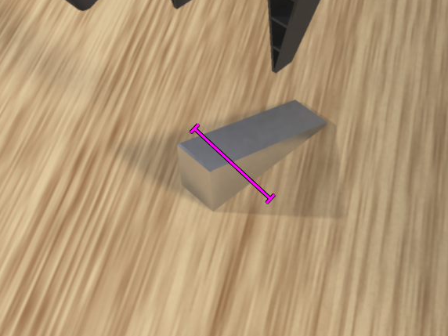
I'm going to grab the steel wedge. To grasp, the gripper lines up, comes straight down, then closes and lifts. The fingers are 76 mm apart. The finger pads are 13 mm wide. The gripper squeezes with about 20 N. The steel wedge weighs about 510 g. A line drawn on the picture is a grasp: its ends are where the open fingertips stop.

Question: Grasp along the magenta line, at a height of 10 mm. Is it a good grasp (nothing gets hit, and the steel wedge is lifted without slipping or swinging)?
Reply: Yes
